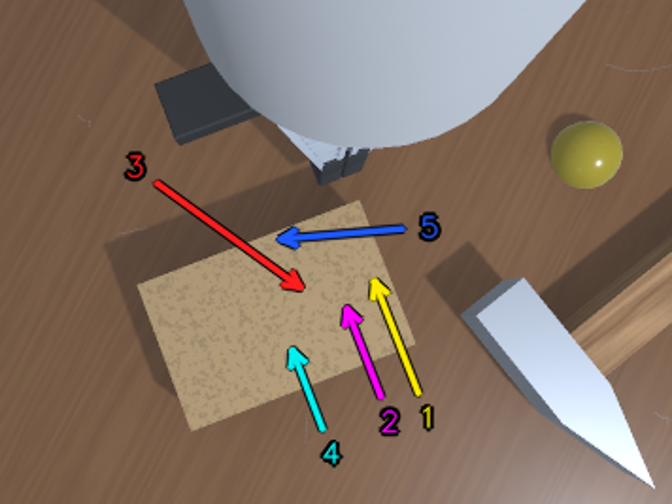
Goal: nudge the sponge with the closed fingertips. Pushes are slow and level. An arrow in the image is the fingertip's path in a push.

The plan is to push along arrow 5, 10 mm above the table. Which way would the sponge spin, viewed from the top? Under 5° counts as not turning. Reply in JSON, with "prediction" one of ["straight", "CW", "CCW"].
{"prediction": "CCW"}
